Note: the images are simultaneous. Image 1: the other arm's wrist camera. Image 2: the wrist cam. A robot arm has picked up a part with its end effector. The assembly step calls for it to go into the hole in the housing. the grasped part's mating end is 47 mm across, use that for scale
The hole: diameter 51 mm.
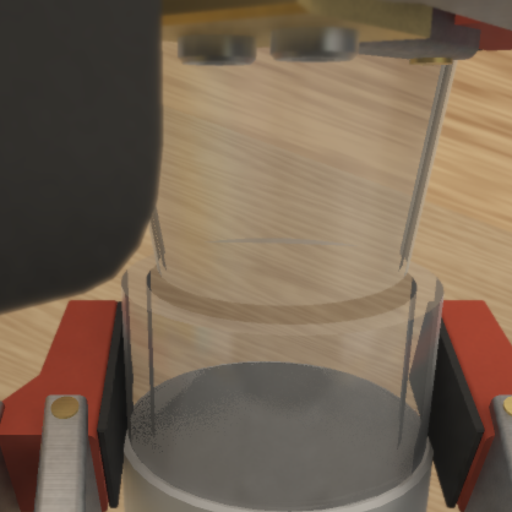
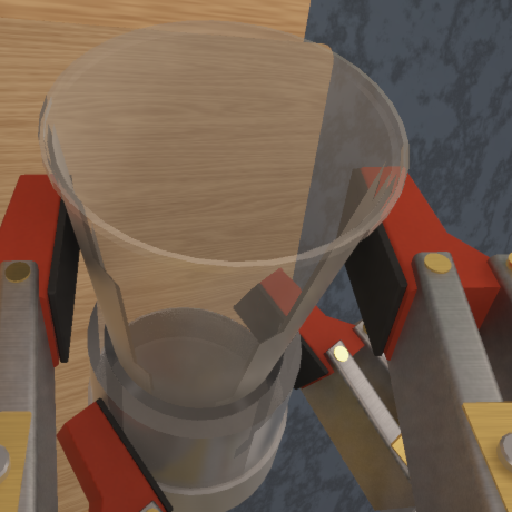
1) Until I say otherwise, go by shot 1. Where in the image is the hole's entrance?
[279, 276]
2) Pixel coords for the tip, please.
[280, 260]
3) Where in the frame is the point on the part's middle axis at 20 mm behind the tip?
[281, 154]
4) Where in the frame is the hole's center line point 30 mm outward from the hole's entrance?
[284, 114]
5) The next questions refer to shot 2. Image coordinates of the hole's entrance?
[193, 333]
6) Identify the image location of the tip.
[195, 327]
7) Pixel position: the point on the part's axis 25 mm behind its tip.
[201, 274]
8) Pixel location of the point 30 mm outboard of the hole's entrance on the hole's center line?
[201, 266]
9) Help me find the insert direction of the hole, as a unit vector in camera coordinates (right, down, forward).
[-0.02, 0.73, 0.68]
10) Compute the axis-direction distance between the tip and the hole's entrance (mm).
3.2
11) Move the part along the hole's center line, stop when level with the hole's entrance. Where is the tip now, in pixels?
[194, 333]
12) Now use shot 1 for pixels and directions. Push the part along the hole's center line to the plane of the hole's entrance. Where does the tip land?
[280, 276]
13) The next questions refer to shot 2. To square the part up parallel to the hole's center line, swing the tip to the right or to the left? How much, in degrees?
0°
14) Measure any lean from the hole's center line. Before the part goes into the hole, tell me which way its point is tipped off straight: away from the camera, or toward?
Away
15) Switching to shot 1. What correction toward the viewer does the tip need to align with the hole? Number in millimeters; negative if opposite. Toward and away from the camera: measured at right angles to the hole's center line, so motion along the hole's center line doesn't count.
-0.1
